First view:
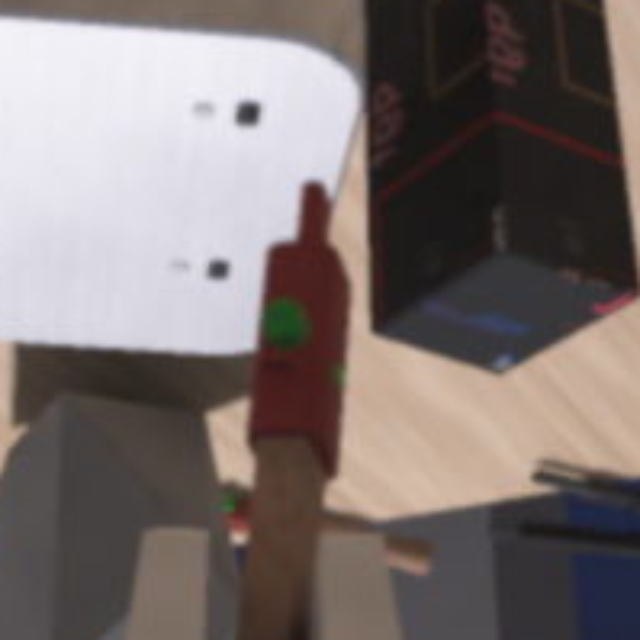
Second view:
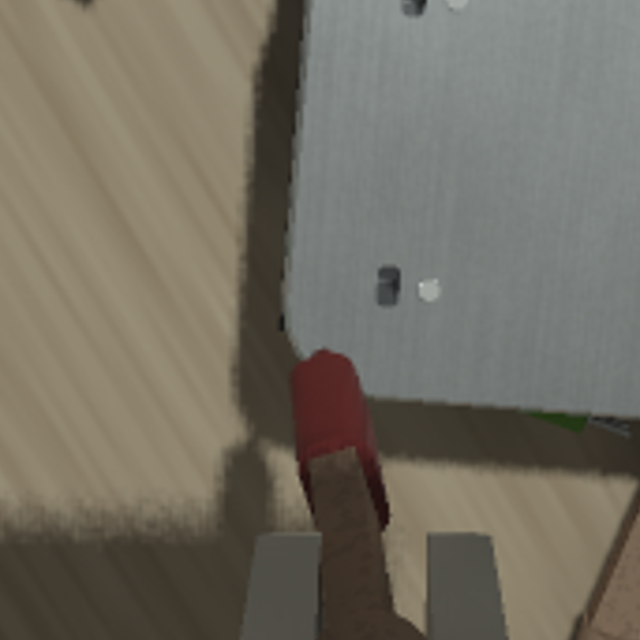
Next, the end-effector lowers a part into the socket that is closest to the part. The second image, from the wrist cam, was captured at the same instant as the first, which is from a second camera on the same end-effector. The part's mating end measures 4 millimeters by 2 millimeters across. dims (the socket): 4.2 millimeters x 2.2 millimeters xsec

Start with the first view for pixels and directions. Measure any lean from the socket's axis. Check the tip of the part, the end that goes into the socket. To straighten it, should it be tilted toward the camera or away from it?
Toward the camera
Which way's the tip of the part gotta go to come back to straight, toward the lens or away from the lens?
Toward
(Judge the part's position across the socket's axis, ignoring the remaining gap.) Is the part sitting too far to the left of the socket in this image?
No
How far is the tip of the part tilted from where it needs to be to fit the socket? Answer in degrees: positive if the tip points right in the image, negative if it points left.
+5°
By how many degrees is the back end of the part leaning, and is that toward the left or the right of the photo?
5°, toward the left.
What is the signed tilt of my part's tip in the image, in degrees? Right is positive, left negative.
5°
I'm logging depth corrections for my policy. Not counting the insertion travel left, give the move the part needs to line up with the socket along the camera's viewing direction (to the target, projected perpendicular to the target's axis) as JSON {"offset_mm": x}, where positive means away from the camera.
{"offset_mm": 4}
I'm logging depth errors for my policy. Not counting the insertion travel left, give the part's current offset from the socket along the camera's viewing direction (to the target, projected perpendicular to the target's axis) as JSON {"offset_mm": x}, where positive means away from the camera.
{"offset_mm": -4}
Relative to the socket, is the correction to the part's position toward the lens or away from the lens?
Away from the lens
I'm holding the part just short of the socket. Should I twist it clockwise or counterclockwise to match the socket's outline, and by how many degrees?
Clockwise, 21 degrees.
